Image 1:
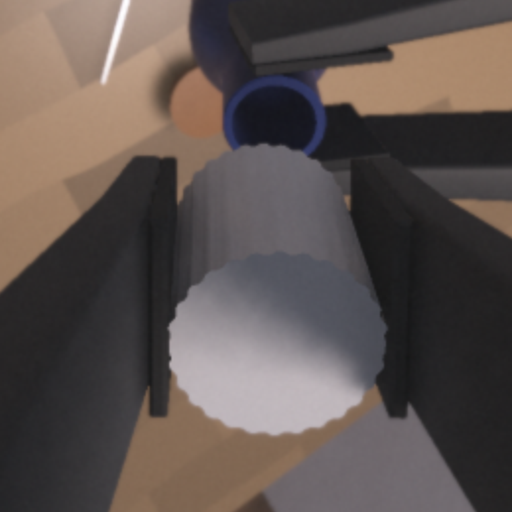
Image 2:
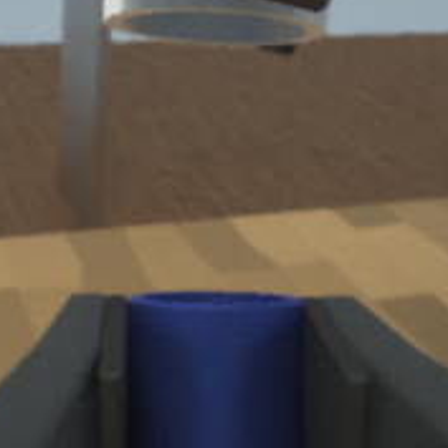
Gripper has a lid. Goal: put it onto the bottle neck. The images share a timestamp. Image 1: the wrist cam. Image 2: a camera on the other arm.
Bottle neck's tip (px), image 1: (274, 123)
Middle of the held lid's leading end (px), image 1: (261, 221)
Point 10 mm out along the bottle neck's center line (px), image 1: (277, 153)
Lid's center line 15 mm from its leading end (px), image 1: (270, 290)
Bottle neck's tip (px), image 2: (215, 297)
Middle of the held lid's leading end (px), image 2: (213, 29)
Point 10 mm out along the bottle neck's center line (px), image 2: (215, 199)
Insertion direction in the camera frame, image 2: [-0.01, 1.00, -0.06]
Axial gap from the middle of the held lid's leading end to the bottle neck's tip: 28.2 mm
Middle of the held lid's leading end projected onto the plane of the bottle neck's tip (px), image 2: (212, 294)
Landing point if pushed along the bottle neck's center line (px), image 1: (254, 124)
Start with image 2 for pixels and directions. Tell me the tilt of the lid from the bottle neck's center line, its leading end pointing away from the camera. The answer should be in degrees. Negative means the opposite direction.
1
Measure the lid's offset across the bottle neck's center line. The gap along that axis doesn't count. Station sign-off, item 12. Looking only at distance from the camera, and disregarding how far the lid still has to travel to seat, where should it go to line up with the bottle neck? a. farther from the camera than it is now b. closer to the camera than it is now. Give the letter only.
b
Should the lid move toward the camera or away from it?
toward
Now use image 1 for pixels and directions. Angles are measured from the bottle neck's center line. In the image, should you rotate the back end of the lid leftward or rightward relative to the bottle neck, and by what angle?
Leftward, 2°
